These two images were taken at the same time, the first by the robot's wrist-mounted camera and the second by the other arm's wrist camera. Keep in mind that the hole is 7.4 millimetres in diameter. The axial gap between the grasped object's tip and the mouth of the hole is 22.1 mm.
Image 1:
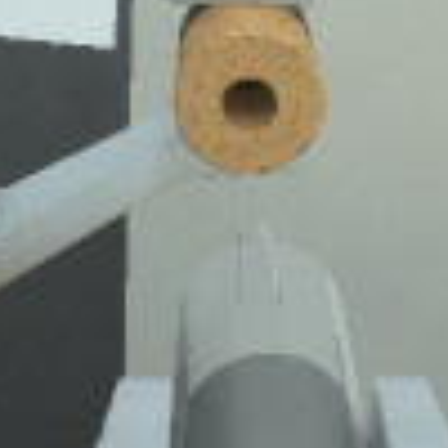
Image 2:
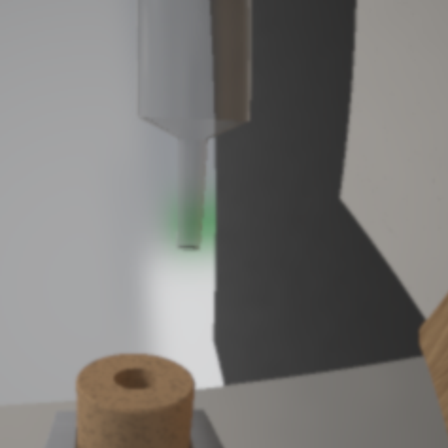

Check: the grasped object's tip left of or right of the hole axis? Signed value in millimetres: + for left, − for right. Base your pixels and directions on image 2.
-7
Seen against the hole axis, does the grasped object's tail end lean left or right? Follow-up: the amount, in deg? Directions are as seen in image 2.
Left, 0.1 degrees
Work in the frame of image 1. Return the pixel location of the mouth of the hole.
(249, 104)
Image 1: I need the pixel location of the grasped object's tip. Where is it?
(253, 230)
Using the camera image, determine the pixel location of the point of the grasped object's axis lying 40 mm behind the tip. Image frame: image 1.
(268, 428)
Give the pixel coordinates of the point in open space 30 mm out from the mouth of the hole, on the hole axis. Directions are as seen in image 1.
(256, 198)
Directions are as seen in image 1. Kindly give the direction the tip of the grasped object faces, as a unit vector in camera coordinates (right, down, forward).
[-0.01, -0.32, 0.95]
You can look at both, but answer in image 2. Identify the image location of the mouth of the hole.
(135, 378)
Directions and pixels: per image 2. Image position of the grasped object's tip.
(188, 248)
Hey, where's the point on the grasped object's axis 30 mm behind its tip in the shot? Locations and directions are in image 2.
(193, 46)
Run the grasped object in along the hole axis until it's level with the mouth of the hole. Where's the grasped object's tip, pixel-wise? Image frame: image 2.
(180, 377)
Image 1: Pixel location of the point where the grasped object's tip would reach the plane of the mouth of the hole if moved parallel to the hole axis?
(248, 158)
